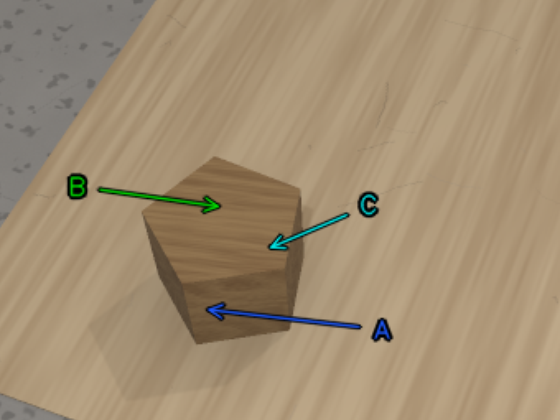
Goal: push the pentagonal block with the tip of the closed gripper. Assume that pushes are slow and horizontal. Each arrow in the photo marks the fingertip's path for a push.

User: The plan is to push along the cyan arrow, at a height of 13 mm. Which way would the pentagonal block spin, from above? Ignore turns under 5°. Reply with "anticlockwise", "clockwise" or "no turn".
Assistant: no turn
